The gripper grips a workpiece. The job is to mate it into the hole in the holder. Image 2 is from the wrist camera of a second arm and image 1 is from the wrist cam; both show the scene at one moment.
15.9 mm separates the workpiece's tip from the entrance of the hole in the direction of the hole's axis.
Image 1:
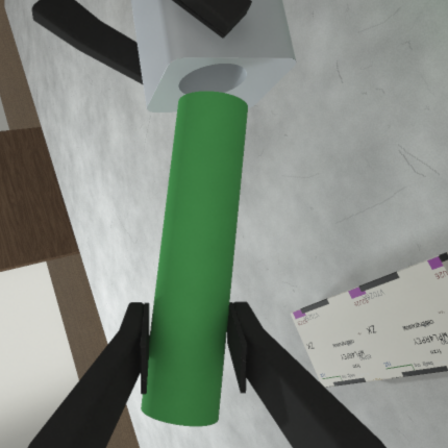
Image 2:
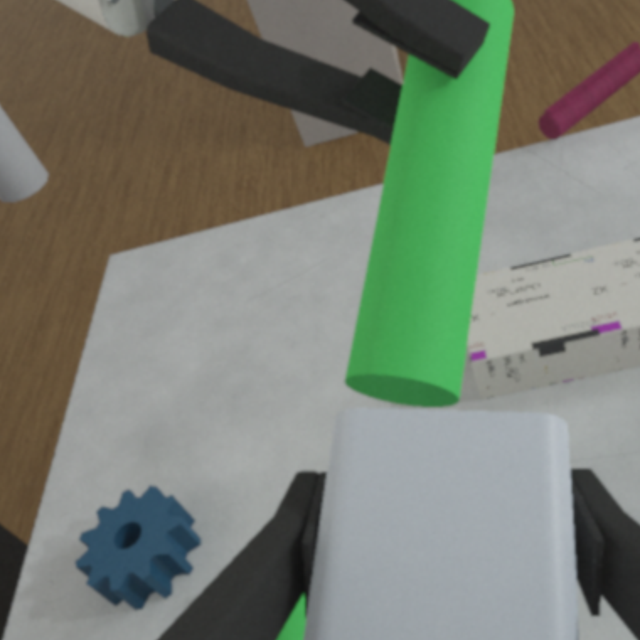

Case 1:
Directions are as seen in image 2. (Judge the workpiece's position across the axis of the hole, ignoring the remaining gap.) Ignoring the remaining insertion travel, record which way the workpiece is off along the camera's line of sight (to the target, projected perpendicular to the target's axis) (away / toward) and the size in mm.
Toward, 4.6 mm
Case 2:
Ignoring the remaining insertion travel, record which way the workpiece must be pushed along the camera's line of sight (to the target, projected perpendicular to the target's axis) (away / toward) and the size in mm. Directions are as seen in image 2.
Away, 4.6 mm
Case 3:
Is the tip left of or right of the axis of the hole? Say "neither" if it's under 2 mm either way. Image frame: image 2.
Left
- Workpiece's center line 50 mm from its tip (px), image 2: [429, 228]
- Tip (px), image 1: [212, 105]
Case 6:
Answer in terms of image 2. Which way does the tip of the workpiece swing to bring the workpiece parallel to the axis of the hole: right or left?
Right
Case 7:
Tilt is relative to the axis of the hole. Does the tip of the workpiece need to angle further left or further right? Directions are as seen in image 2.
Further right
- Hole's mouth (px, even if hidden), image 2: [426, 455]
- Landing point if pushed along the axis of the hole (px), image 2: [396, 445]
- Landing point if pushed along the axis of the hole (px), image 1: [207, 73]
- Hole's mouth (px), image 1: [212, 81]
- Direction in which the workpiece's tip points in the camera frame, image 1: [0.12, -0.98, 0.17]
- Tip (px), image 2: [401, 391]
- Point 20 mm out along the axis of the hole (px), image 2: [430, 388]
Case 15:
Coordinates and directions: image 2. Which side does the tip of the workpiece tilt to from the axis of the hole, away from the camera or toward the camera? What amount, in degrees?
Away, 15°
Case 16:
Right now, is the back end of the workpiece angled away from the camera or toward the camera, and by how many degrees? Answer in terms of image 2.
Toward the camera, 15 degrees
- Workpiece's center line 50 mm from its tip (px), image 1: [201, 213]
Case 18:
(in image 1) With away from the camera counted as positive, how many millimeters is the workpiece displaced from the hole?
-8.8 mm
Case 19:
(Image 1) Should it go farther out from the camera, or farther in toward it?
Farther out from the camera, 8.8 mm.
